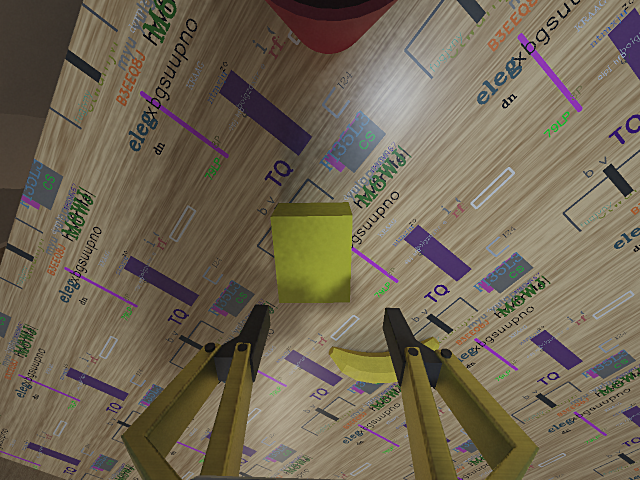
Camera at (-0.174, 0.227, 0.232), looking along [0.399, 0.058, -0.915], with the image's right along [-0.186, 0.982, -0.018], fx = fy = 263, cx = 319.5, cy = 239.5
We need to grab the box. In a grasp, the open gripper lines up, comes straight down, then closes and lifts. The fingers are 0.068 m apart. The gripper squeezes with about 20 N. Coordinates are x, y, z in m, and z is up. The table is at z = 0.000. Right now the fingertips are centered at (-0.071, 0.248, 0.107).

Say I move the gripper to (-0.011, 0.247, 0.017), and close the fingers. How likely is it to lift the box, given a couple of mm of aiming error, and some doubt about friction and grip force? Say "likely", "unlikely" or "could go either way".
unlikely

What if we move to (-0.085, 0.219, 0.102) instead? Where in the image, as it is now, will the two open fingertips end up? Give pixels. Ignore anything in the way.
(224, 283) and (339, 286)

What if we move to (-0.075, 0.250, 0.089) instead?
(277, 292) and (381, 295)
